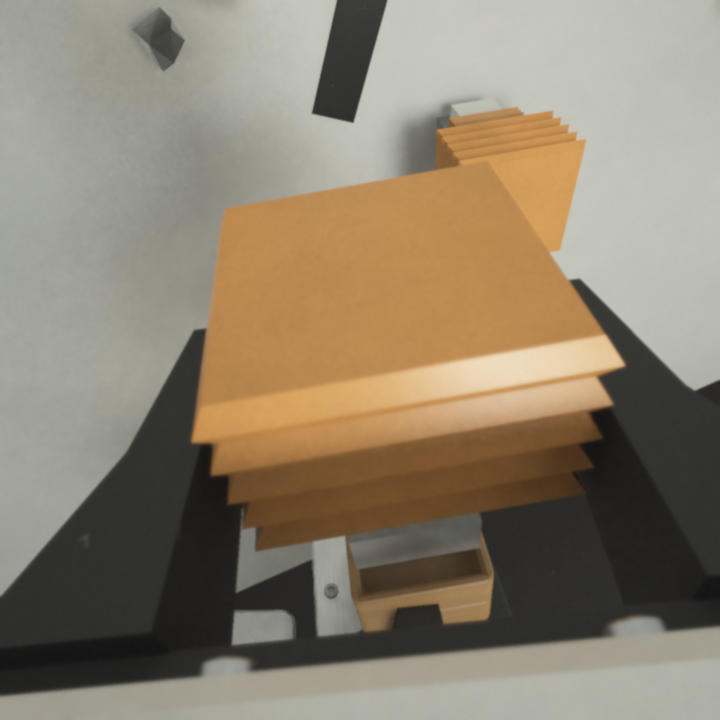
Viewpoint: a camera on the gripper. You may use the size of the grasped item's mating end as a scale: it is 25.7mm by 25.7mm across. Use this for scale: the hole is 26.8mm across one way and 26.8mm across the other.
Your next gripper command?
It's lined up and straight, so push it straight in.

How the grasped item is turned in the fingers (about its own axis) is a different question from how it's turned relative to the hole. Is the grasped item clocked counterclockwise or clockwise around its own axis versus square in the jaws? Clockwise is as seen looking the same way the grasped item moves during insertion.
Counterclockwise

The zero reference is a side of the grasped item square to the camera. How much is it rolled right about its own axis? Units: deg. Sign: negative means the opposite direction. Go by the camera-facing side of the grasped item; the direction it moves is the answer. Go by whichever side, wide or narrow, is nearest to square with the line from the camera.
3.6

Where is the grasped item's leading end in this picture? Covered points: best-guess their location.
[407, 506]

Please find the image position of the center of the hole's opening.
[410, 526]

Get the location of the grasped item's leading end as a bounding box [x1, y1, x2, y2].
[348, 453, 476, 568]

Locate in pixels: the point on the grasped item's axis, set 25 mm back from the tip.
[398, 439]

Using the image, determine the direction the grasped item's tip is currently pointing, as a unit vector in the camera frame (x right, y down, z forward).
[0.13, 0.70, 0.70]

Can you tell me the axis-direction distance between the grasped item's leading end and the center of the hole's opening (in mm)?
9

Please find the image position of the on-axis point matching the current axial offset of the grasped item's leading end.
[408, 506]

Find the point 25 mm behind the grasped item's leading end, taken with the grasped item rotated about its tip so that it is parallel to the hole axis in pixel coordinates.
[398, 440]

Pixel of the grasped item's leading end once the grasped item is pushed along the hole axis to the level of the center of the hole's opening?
[410, 526]

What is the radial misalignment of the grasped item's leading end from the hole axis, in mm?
0
